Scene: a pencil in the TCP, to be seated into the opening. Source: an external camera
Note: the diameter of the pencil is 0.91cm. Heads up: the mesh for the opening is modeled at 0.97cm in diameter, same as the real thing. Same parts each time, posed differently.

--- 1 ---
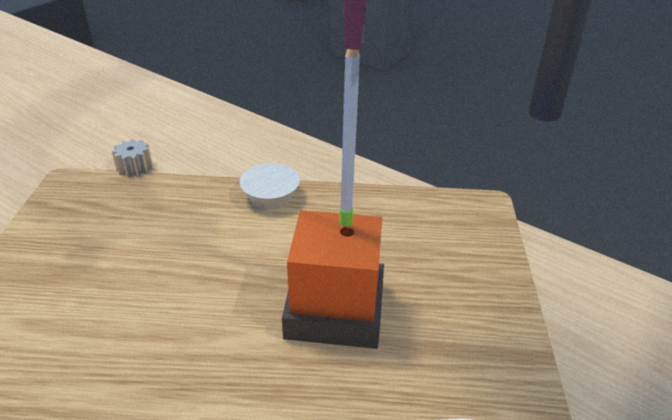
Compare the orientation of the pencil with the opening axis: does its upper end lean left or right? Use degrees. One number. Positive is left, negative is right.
-0.1
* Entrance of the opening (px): (347, 231)
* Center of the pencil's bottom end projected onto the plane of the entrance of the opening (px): (345, 228)
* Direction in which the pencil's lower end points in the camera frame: [-0.02, 0.79, 0.61]
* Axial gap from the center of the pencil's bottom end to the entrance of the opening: 4 mm

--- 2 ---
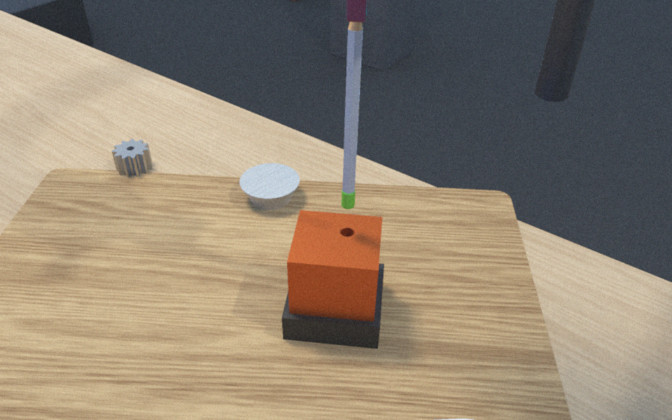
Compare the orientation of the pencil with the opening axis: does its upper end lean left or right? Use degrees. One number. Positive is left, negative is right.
-0.1
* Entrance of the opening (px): (347, 231)
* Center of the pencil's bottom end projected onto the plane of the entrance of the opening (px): (346, 231)
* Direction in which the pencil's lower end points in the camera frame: [-0.02, 0.78, 0.63]
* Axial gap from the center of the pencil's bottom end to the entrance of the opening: 23 mm

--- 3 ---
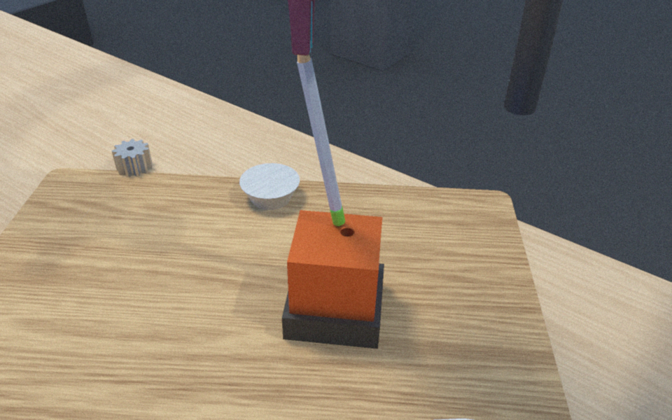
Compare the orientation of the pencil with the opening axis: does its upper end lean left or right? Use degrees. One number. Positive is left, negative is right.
10.8
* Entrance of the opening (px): (347, 231)
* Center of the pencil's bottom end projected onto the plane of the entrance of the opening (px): (339, 224)
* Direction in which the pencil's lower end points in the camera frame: [0.17, 0.78, 0.61]
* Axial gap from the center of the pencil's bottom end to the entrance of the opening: 2 mm

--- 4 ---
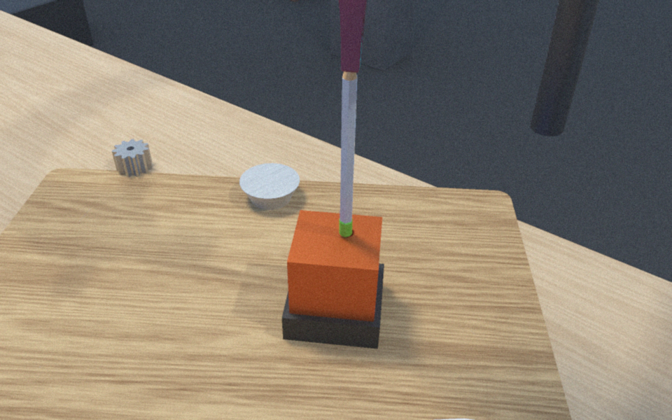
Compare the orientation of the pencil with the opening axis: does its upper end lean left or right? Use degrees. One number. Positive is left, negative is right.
0.4
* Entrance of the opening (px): (347, 231)
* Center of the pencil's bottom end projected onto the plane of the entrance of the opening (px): (345, 234)
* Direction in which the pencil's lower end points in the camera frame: [-0.01, 0.72, 0.69]
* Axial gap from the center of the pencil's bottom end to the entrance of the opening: 2 mm

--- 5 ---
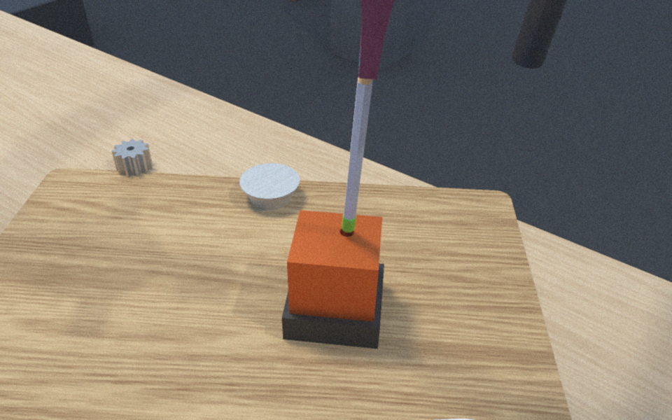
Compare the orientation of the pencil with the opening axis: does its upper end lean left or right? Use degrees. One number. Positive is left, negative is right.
-2.7
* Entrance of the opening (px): (347, 231)
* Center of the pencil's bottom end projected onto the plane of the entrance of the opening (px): (347, 234)
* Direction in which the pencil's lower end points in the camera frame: [-0.06, 0.66, 0.75]
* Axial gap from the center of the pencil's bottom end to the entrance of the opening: 5 mm
